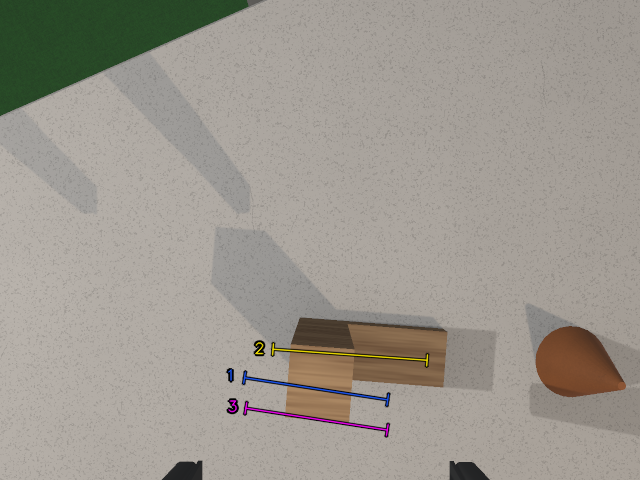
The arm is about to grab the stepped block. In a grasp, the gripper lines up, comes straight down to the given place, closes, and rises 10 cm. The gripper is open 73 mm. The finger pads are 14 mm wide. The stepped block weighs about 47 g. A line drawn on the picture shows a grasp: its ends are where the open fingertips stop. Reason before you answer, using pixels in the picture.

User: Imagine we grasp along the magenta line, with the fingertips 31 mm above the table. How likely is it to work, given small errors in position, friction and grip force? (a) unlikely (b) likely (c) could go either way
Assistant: Open fingertips: (245, 408) and (387, 430)
Way in: clear.
Between the pads: nothing. They close 7 mm to the side of it.
Answer: a
